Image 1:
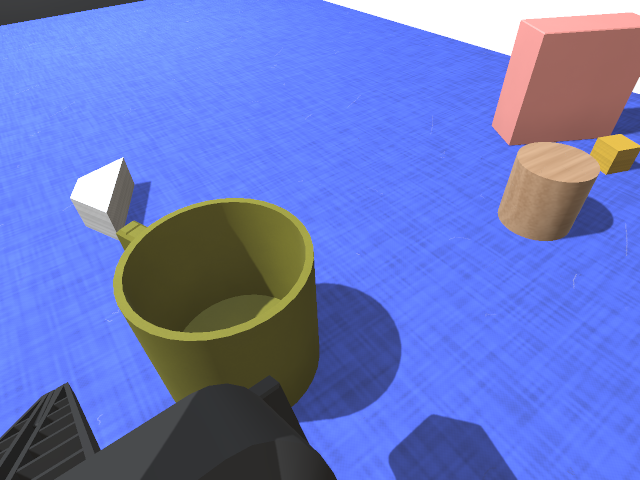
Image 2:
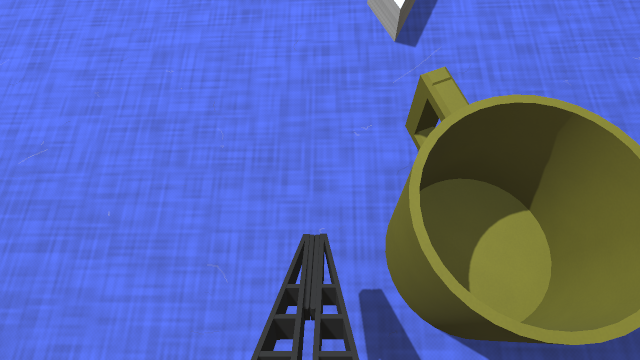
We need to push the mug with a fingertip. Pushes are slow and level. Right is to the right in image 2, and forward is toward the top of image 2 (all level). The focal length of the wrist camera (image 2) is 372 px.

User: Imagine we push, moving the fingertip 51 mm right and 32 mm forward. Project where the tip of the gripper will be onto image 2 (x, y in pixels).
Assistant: [436, 163]

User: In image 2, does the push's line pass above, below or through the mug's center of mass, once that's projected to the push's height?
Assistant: Above it

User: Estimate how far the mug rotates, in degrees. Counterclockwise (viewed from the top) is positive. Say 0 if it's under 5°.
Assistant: -10

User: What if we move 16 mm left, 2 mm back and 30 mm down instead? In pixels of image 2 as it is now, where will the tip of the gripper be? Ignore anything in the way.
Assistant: [284, 260]

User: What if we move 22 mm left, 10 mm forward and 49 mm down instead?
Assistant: [279, 243]

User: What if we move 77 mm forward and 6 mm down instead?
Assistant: [316, 85]

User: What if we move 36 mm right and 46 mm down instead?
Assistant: [393, 260]

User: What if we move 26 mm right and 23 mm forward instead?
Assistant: [378, 184]
